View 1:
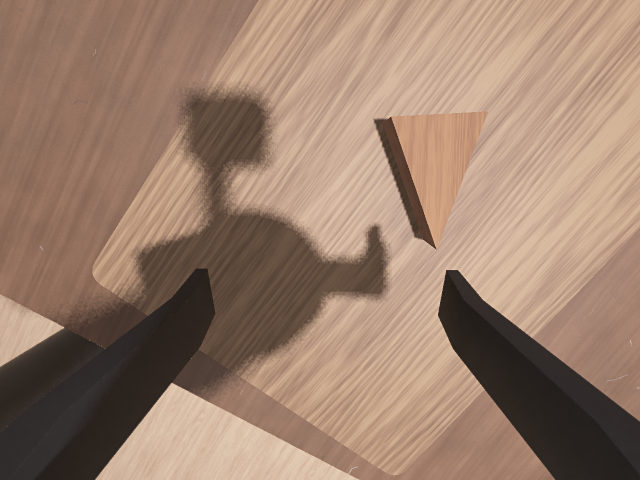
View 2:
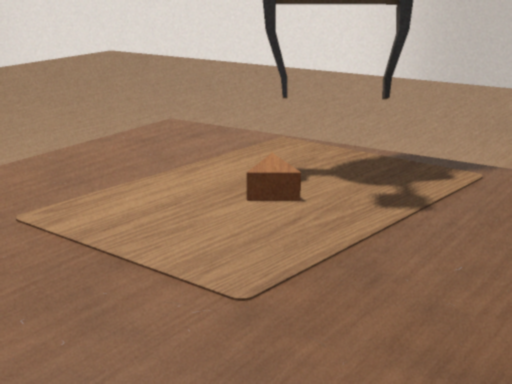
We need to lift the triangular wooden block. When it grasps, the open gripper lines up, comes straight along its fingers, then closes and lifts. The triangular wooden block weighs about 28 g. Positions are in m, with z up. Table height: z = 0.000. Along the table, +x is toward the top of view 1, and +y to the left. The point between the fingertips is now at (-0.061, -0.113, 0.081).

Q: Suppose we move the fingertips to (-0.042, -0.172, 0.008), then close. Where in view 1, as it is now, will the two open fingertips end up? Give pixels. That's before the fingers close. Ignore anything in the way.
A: (346, 220) and (503, 221)

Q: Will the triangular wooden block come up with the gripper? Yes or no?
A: Yes

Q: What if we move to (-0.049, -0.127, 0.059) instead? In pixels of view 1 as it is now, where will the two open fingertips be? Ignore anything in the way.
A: (255, 251) and (459, 252)

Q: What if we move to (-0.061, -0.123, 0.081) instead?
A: (236, 292) and (466, 293)

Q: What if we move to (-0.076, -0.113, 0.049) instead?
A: (233, 298) and (419, 300)

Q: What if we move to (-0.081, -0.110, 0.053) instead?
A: (226, 311) and (414, 312)
